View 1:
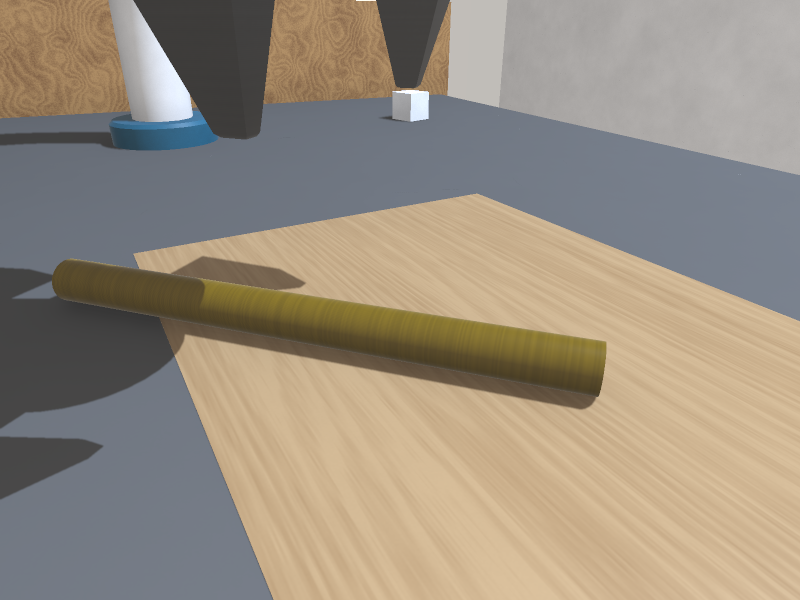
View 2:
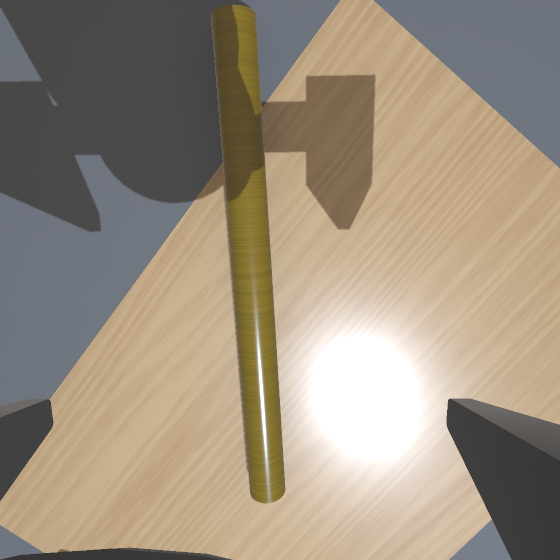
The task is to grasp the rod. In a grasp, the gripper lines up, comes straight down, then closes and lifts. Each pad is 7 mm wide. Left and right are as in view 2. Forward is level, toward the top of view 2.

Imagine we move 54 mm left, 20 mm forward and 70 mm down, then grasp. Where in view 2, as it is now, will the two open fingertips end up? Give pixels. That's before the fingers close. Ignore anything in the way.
[20, 278] and [249, 276]

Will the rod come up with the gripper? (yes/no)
no

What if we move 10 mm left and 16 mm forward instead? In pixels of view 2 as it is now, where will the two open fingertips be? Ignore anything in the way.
[1, 351] and [407, 349]

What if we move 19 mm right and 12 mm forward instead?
[123, 365] and [531, 363]
